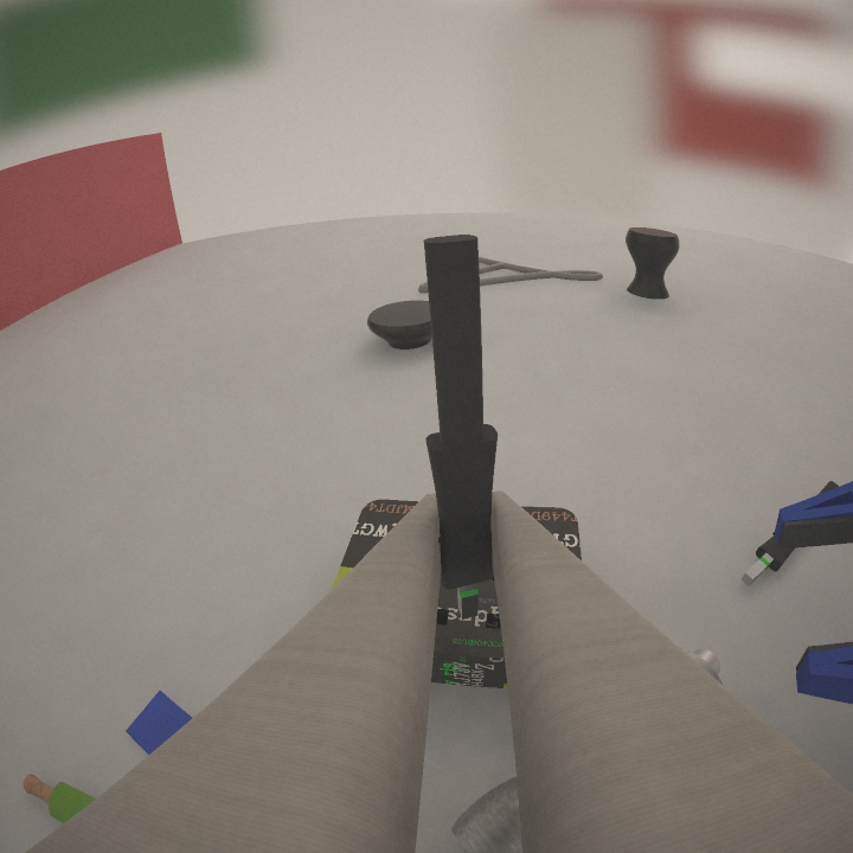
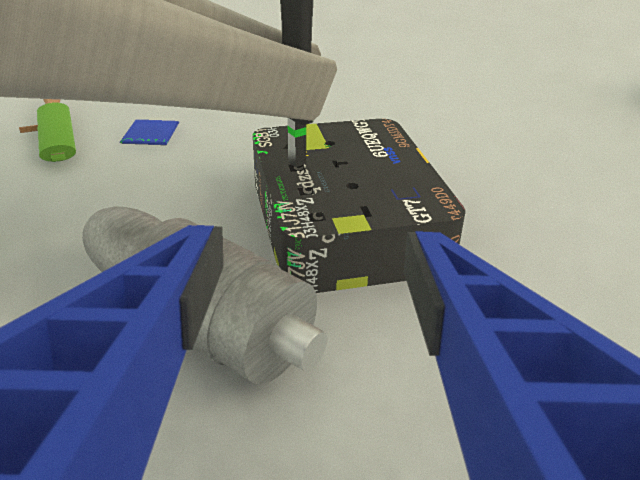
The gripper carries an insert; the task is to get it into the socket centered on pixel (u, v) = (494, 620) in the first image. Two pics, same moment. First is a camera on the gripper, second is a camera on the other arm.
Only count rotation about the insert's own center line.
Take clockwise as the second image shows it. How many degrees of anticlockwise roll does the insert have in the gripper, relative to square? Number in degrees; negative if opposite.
14.6
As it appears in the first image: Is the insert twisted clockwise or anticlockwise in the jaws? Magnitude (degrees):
Anticlockwise, 14.6°
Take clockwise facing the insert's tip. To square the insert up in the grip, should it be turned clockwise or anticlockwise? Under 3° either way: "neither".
Anticlockwise
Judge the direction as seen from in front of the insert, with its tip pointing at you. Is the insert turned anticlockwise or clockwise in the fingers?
Clockwise
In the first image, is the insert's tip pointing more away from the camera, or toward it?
Away
